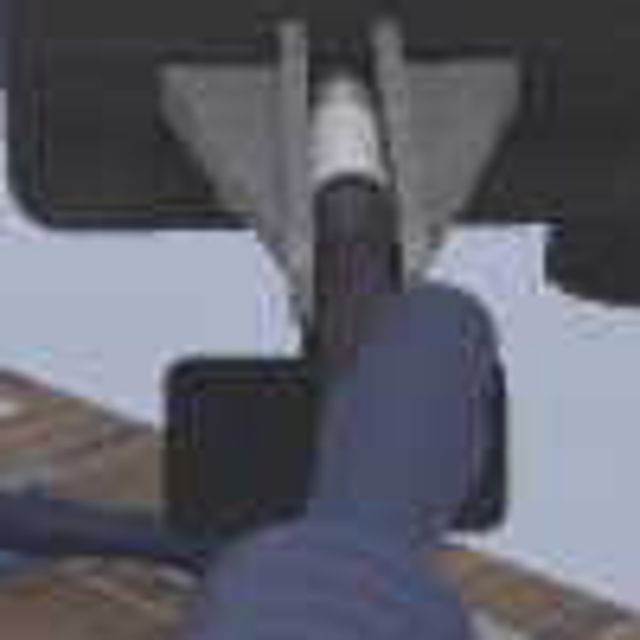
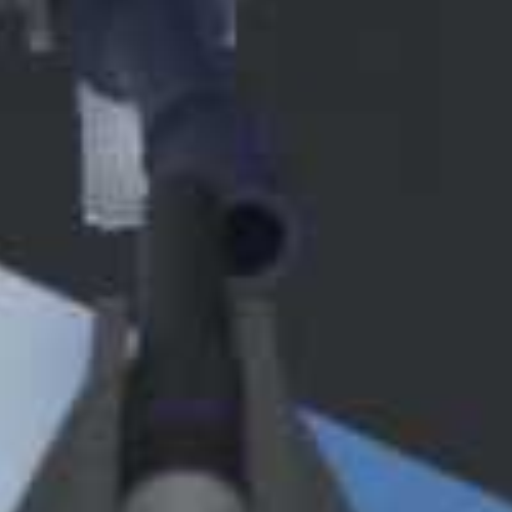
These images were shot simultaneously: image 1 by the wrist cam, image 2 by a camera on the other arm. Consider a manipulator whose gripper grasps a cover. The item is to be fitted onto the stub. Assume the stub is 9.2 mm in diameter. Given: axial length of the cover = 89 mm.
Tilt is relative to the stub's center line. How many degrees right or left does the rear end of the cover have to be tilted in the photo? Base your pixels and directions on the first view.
11° right.
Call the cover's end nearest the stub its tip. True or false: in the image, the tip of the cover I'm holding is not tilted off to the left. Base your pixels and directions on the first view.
True
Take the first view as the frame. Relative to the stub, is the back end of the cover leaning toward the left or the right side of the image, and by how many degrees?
Toward the left side, 11 degrees
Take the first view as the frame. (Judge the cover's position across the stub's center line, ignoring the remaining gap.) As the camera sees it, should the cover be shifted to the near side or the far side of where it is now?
the far side
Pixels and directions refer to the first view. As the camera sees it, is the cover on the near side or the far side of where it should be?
the near side
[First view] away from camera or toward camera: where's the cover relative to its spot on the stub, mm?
toward camera, 5 mm
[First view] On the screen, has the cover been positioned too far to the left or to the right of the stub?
It has been positioned too far to the right.
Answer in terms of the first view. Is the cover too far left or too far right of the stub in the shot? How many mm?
Right, 8 mm
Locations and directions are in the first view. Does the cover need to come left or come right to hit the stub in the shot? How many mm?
Left, 8 mm
